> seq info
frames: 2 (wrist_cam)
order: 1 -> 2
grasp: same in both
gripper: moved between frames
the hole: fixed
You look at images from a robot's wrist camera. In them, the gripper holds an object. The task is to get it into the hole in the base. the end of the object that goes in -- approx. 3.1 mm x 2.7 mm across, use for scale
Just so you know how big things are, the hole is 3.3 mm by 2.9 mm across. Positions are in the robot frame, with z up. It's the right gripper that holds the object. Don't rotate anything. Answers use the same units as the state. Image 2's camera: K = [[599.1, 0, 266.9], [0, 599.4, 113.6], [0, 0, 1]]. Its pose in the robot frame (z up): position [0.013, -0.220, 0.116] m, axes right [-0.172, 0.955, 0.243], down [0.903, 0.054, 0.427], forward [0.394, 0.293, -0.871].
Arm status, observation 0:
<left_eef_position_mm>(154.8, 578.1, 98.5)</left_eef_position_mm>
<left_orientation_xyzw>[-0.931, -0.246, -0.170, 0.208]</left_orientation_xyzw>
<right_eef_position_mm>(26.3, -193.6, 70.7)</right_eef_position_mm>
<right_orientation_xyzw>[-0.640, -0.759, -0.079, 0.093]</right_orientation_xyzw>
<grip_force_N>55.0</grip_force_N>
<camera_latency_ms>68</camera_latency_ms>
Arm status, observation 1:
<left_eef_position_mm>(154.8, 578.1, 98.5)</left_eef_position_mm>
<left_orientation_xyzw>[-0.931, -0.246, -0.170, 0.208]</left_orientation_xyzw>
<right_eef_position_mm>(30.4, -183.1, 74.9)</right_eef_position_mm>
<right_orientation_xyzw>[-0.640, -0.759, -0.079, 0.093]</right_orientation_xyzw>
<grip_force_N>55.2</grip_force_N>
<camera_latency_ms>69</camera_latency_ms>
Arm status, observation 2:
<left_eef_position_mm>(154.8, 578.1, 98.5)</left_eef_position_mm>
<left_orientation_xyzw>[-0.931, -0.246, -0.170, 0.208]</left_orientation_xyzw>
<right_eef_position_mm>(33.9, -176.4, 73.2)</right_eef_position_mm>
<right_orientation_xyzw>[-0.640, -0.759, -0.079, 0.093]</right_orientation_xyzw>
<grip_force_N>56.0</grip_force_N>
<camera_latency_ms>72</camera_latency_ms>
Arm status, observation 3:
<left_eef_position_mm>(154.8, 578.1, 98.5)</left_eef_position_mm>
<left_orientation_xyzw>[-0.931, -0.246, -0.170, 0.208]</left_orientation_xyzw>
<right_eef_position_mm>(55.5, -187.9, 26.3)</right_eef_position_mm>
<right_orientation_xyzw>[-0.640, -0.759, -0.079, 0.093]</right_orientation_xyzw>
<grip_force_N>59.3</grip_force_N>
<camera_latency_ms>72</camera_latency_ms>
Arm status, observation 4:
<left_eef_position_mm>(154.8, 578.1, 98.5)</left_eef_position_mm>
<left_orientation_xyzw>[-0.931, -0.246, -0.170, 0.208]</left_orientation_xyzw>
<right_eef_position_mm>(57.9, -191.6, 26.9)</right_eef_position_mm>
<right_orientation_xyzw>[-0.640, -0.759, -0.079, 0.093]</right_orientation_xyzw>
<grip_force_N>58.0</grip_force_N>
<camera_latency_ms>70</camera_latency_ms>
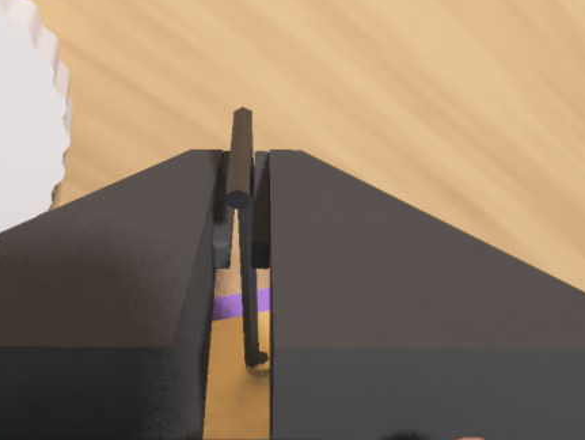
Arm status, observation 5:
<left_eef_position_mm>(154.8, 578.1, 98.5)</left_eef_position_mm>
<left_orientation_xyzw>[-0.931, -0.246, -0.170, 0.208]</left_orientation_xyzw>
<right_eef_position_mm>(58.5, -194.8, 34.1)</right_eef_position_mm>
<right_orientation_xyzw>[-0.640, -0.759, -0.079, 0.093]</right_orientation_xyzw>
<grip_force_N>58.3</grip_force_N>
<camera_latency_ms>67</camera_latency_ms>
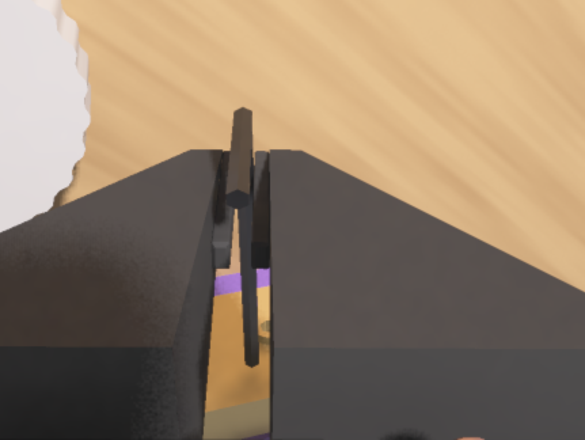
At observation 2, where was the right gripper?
(33.9, -176.4, 73.2)
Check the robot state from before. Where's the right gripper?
(58.5, -194.8, 34.1)
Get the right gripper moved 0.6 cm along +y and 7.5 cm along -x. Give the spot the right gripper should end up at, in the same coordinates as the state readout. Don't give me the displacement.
(-16.5, -188.8, 34.1)
